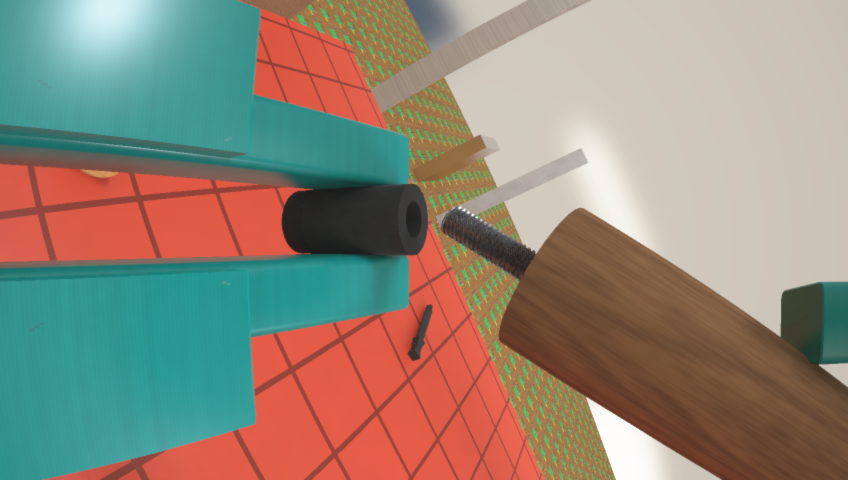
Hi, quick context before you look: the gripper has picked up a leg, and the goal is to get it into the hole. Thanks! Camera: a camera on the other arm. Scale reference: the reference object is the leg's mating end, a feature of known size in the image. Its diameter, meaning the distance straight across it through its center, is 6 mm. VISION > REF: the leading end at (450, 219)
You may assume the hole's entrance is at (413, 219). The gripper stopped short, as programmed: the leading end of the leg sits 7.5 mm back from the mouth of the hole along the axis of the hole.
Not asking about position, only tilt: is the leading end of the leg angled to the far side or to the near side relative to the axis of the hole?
Far side
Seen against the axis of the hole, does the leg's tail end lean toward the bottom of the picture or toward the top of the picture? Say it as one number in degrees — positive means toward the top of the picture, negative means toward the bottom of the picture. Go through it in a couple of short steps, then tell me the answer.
Leading end at (450, 219)
50 mm back along its center line: (692, 370)
If it were straight, that would be at (730, 217)
The difference has a component of 147.7 px toward the bottom of the picture
At about 6.22 px/mm, that's 147.7 / 6.22 = 23.7 mm
Its tail end leans asin(23.7 / 50) = 28° that way, so its leading end points toward the top of the picture
=> -28
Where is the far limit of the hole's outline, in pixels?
(421, 219)
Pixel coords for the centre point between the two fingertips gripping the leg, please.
(788, 445)
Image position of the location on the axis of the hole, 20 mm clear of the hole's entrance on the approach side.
(517, 218)
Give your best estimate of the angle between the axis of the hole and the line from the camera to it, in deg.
65°
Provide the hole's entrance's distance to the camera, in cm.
9.0 cm
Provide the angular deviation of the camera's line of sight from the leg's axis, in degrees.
63°
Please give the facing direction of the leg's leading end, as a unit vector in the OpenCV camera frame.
[-0.73, -0.48, 0.48]
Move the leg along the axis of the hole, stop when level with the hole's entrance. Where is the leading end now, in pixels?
(413, 219)
